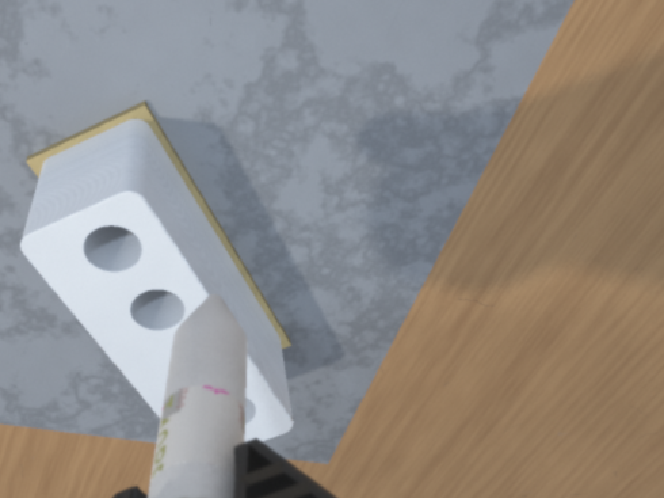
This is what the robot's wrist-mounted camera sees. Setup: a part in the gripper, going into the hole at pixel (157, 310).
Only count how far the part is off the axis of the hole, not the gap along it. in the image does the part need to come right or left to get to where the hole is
left

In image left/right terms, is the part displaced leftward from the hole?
No

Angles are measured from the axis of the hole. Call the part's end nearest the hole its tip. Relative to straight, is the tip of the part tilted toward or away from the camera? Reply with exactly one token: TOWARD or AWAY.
AWAY

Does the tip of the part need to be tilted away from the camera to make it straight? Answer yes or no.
no

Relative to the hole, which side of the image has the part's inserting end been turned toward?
Right

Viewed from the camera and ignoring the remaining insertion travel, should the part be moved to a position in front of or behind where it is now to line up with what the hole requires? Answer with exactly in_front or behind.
behind
